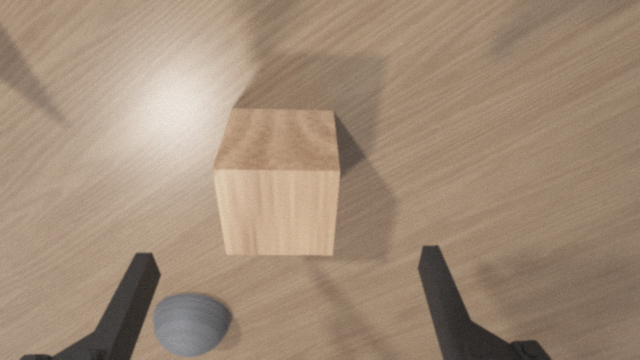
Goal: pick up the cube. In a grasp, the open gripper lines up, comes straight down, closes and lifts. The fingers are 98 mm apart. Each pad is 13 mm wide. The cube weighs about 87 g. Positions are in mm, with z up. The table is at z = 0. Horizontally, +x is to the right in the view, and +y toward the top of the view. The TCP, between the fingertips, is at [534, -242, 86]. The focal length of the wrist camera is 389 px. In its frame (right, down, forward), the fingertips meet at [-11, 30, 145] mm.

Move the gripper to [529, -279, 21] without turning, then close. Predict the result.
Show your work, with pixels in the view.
Open fingertips: [200, 216] and [374, 211]
Their height above the table: 21 mm
Way in: clear.
The fingers overlap it by 32 mm from their tips.
Width at the pads: 52 mm
Once gripped, the pads press on it head-on.
Weight: about 87 g
Center of mass: [281, 180], 26 mm horizontally from the middle of where it's gripped
The pads can hold that.
Answer: It's held firmly, and lifts cleanly.

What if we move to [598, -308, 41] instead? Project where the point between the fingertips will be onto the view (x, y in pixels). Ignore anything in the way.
[409, 272]
